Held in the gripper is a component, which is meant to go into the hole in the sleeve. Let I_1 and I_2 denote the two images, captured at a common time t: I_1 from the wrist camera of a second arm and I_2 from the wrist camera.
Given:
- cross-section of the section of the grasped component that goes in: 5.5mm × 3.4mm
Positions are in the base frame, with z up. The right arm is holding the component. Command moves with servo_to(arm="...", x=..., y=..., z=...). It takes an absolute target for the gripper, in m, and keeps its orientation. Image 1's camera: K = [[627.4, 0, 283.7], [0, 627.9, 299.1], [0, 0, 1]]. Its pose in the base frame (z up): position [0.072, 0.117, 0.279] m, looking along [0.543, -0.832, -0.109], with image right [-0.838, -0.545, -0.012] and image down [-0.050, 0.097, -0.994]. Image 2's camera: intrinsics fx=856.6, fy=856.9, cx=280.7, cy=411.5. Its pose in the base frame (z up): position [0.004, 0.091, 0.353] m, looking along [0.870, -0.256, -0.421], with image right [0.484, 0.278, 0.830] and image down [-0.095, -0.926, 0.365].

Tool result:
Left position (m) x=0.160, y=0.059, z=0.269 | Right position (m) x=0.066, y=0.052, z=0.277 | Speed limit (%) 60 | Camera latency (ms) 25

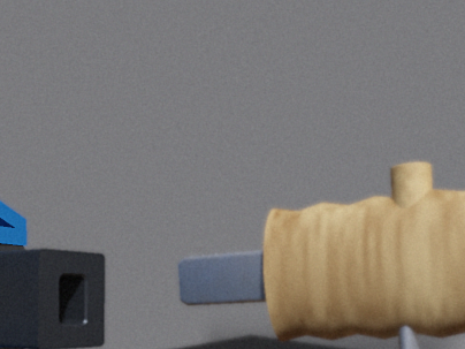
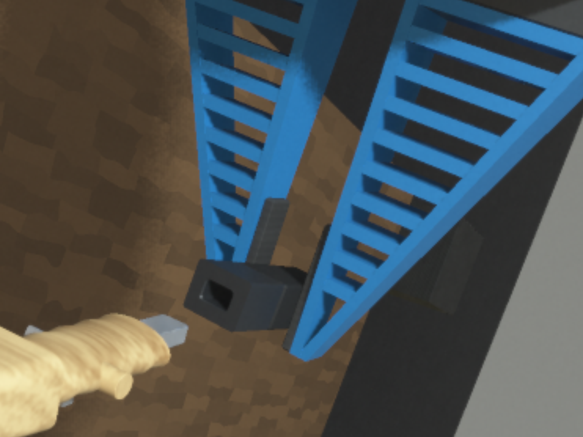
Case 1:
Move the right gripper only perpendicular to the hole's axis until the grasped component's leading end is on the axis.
servo_to(arm="right", x=0.066, y=0.057, z=0.275)
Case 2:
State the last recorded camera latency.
25 ms
